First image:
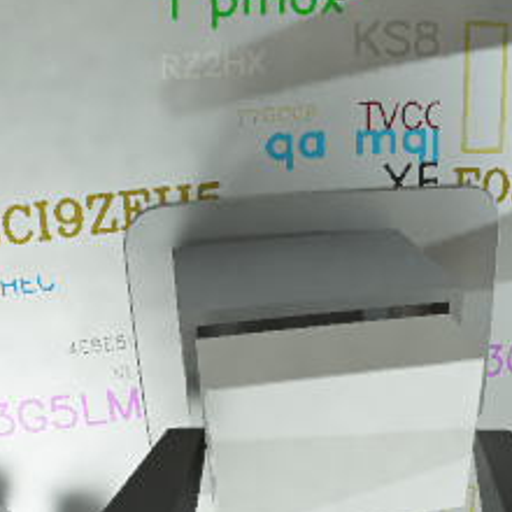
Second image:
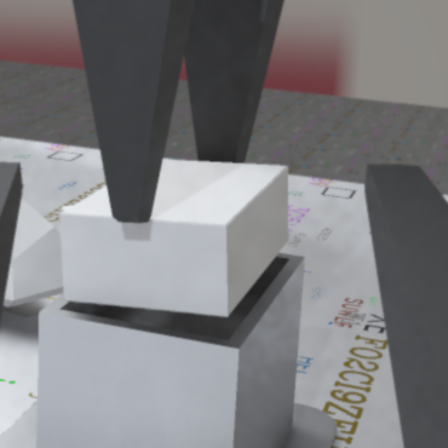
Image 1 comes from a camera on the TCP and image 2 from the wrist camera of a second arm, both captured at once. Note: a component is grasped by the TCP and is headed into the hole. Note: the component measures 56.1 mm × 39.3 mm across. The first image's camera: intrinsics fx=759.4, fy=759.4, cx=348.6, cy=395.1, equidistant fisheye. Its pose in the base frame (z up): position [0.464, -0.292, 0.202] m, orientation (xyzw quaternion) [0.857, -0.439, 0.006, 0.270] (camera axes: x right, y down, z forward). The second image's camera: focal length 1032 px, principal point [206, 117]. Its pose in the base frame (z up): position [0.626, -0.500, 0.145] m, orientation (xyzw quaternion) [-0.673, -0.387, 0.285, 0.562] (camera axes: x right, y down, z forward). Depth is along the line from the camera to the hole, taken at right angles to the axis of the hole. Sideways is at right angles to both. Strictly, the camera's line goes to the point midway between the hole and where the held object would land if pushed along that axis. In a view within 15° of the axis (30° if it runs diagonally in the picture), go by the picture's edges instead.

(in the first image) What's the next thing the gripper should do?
Swing the component's rear end 4 degrees nearer to the camera, pivoting on its leading end. Shift the component 1.2 mm to the right. Then push it straight in.

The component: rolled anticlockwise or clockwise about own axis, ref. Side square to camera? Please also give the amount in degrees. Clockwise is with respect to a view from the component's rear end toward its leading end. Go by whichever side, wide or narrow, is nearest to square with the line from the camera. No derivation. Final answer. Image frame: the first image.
clockwise, 19 degrees
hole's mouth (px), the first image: [328, 394]
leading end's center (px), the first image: [325, 401]
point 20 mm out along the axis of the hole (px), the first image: [349, 438]
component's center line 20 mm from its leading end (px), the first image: [347, 453]
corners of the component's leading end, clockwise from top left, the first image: [195, 338], [448, 312], [435, 453], [210, 485]
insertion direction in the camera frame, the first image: [-0.25, -0.46, 0.85]
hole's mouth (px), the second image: [184, 281]
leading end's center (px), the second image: [185, 269]
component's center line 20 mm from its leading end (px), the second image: [182, 191]
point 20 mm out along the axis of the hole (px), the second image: [187, 204]
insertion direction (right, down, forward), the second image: [-0.05, 0.98, 0.21]
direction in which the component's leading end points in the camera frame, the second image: [0.02, 0.98, 0.19]
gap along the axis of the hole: 2.9 mm
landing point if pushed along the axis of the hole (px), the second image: [184, 280]
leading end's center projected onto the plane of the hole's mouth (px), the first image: [323, 395]

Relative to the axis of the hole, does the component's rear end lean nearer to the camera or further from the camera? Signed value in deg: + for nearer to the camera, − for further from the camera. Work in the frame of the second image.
-1
